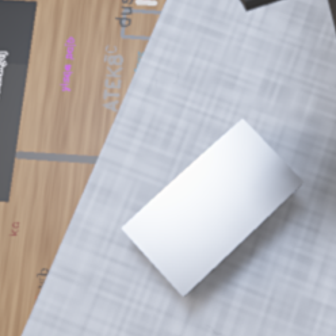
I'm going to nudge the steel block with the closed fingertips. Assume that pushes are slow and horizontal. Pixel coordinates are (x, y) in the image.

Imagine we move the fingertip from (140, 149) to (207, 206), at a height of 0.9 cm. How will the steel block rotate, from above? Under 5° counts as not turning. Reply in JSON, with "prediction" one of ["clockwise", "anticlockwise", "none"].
{"prediction": "none"}
